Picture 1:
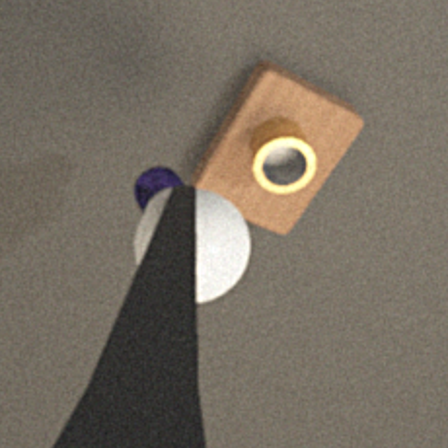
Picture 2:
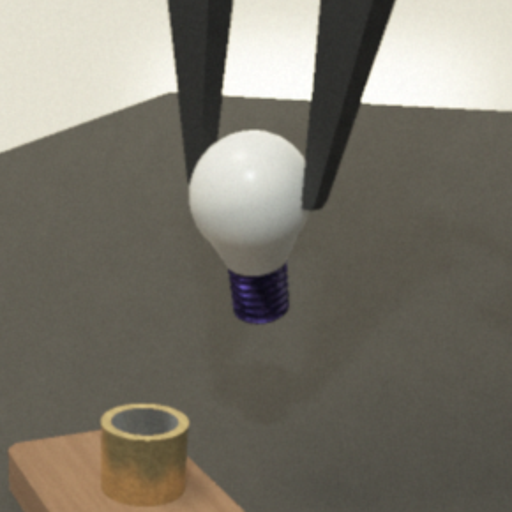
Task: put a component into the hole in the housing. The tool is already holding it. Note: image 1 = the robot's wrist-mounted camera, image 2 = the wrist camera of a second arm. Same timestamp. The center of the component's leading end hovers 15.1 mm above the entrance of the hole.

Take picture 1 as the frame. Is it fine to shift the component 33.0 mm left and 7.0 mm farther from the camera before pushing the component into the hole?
No. That move goes the wrong way. Swing the component's back end 19° left, pivoting on its leading end. Shift the component 33.0 mm right and 7.0 mm farther from the camera. Then push it straight in.
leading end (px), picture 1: (156, 187)
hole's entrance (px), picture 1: (284, 166)
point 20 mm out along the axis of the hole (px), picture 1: (296, 206)
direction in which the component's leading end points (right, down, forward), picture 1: [-0.44, -0.44, 0.78]
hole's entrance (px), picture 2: (144, 421)
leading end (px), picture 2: (261, 308)
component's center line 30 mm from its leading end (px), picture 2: (249, 176)
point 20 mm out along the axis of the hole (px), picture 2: (147, 321)
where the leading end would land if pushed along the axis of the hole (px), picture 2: (256, 377)
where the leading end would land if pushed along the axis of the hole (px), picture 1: (159, 157)
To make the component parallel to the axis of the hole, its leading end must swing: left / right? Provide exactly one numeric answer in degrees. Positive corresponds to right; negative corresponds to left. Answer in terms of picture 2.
-9
